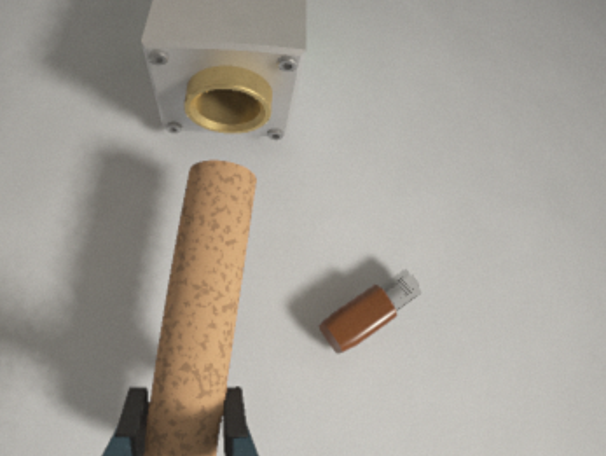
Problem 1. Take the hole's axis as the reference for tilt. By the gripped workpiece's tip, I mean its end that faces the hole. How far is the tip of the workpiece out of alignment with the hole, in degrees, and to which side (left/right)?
3 degrees, right
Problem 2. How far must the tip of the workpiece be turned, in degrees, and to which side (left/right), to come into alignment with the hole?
3 degrees, left
